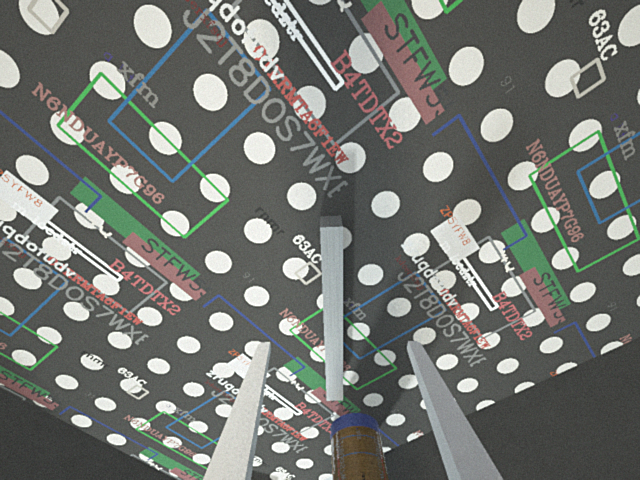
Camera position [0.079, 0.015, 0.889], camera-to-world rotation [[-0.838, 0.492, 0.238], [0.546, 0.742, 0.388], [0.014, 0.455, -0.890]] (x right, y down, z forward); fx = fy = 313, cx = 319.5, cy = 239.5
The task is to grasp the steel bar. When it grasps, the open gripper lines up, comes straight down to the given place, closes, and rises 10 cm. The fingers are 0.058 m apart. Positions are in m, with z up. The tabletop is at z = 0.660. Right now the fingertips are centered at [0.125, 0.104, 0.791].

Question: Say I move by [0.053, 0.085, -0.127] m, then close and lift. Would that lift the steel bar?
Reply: Yes

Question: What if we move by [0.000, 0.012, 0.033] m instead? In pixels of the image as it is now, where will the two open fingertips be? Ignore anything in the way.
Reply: [278, 438] and [447, 436]

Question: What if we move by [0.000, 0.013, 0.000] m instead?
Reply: [288, 364] and [420, 363]

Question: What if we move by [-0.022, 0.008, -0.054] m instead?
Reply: [322, 265] and [423, 265]

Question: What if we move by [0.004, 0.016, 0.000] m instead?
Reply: [286, 371] and [415, 370]

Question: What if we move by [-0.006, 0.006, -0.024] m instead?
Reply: [293, 310] and [410, 309]

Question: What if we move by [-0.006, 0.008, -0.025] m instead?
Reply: [296, 313] and [412, 312]
